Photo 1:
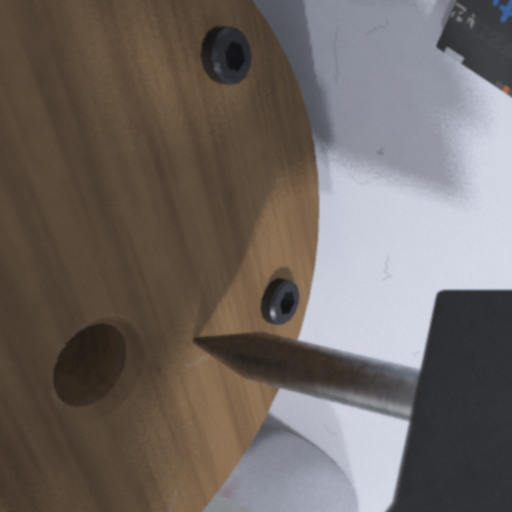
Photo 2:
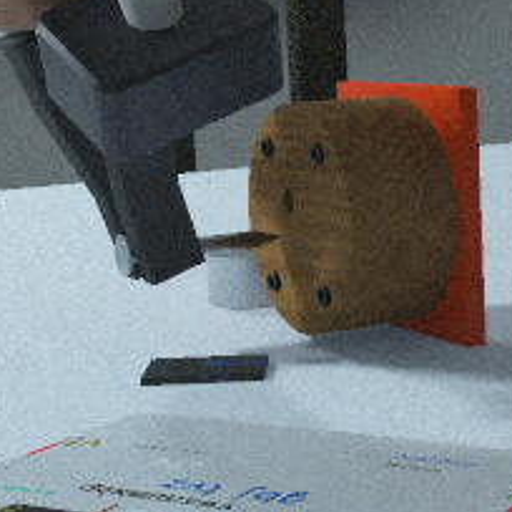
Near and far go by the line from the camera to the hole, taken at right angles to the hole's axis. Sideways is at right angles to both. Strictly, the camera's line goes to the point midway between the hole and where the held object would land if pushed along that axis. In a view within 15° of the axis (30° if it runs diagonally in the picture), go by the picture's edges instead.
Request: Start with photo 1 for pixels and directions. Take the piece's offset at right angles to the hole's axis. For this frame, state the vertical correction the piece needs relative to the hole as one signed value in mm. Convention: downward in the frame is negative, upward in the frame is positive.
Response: -4.7 mm

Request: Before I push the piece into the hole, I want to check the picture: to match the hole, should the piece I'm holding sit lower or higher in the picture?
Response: lower

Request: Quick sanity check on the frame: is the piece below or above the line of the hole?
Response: Above

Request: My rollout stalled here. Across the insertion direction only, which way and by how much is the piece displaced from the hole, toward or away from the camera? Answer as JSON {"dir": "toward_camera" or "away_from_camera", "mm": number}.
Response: {"dir": "away_from_camera", "mm": 10.7}
